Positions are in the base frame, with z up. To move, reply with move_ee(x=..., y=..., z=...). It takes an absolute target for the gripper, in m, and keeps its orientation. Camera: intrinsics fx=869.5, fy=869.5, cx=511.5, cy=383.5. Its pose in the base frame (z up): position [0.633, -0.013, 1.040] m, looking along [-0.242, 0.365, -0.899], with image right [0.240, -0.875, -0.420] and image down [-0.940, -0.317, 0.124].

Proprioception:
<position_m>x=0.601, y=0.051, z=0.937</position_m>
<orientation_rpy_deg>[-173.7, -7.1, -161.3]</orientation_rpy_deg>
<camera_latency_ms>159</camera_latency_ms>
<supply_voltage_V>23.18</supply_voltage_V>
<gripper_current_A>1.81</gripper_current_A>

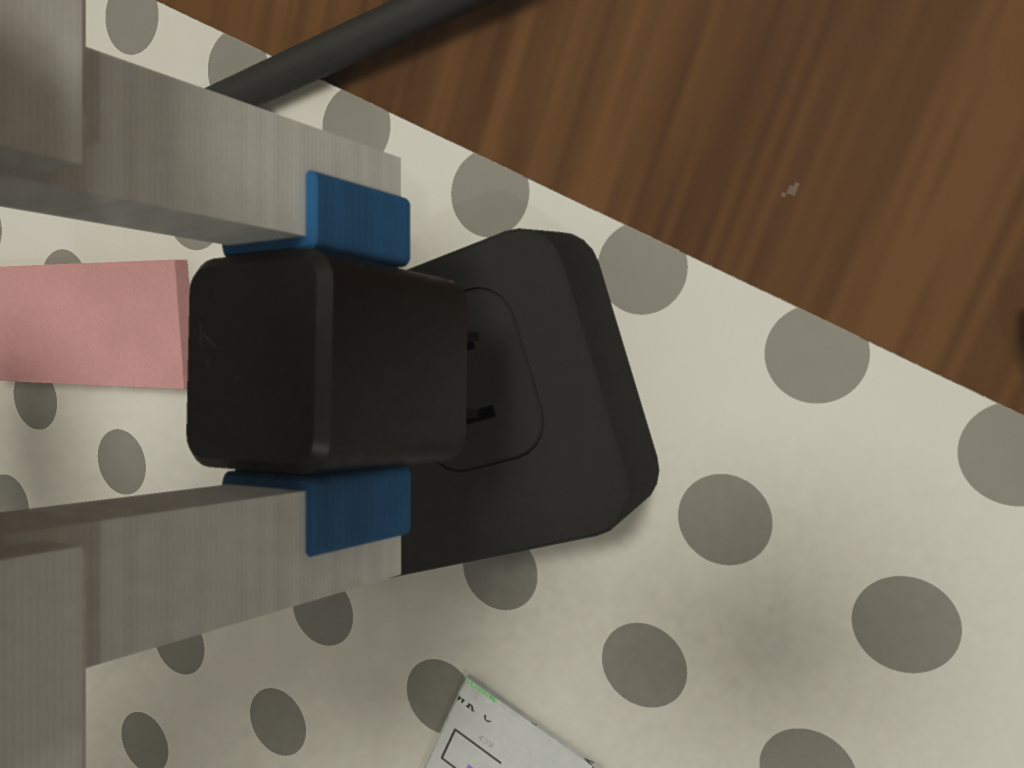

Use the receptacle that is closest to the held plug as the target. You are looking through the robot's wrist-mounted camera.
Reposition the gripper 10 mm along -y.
move_ee(x=0.601, y=0.041, z=0.937)
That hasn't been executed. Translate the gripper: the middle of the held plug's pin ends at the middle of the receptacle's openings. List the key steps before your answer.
Now at x=0.601, y=0.051, z=0.937
Move by x=-0.003, y=0.003, z=-0.008
x: 0.601 - 0.003 = 0.598
y: 0.051 + 0.003 = 0.054
z: 0.937 - 0.008 = 0.929
Answer: move_ee(x=0.598, y=0.054, z=0.929)
